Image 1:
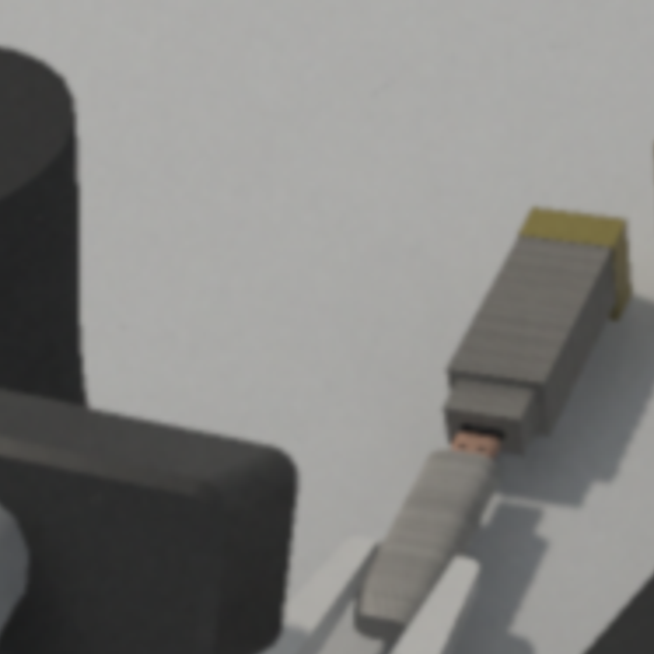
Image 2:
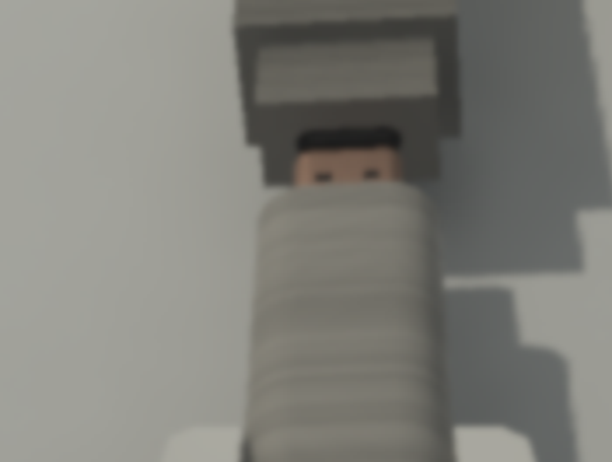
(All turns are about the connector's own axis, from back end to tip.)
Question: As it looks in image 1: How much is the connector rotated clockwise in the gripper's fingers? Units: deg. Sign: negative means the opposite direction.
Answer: -4
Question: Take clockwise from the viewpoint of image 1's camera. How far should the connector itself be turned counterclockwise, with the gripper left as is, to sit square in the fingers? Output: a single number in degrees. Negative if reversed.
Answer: -4
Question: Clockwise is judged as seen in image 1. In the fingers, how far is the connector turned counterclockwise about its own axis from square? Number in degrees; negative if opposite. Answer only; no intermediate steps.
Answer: 4
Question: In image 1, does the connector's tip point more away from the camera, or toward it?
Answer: away
